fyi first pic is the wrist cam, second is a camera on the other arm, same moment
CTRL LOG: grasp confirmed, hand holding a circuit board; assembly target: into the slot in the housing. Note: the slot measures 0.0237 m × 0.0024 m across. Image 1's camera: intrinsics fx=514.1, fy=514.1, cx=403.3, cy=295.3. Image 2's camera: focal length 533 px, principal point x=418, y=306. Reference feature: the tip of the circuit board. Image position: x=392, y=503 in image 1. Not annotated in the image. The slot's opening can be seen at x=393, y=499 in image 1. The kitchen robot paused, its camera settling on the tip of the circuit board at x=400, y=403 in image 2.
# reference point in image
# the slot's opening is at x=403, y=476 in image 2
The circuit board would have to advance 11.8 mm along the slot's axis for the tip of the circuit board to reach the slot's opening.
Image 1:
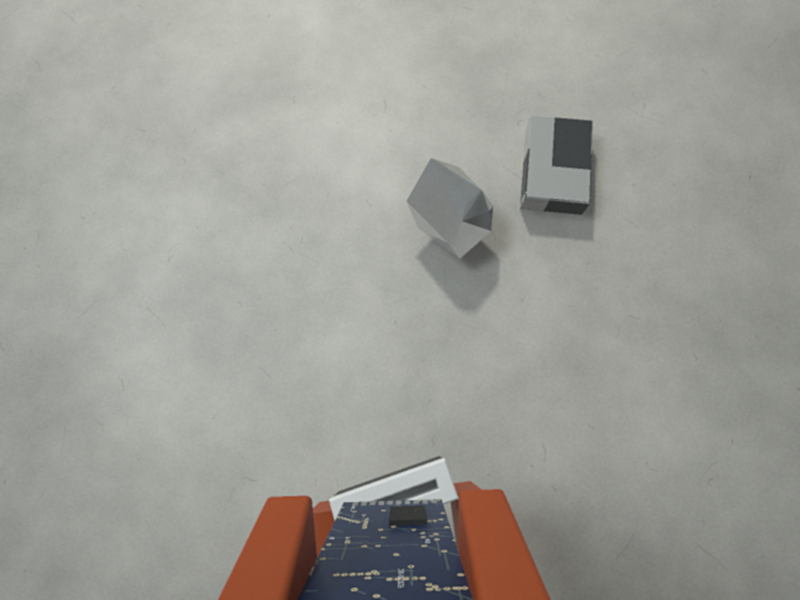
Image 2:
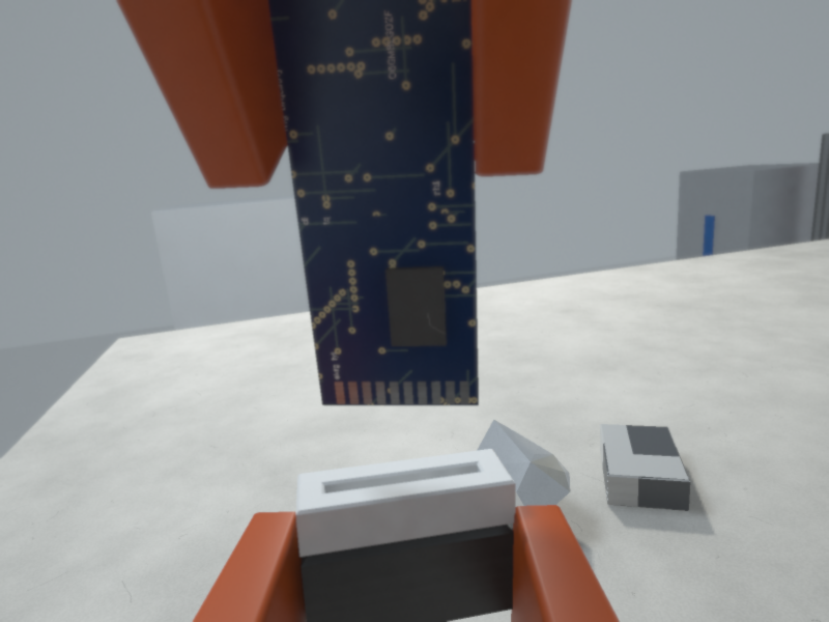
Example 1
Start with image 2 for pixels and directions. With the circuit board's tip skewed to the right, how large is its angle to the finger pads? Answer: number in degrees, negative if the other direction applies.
0
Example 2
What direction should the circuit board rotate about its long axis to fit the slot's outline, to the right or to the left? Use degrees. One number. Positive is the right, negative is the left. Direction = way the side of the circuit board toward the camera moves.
17
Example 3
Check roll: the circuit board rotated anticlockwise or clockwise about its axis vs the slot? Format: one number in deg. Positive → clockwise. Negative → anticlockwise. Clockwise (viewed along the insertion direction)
17
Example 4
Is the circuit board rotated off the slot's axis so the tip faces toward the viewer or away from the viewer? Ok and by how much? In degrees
6 degrees away
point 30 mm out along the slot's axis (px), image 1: x=392, y=517
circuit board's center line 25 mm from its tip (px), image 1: x=390, y=536
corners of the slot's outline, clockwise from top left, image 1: x=348, y=510, x=436, y=479, x=439, y=488, x=350, y=520
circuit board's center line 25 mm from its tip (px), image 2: x=387, y=235
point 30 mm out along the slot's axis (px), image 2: x=394, y=281
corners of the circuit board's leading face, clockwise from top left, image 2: x=325, y=400, x=478, y=400, x=478, y=406, x=322, y=406
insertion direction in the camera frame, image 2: [0.03, 0.97, 0.24]
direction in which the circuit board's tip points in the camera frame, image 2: [0.05, 0.94, 0.34]
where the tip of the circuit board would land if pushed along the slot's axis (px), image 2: x=403, y=475
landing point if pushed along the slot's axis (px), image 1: x=393, y=498
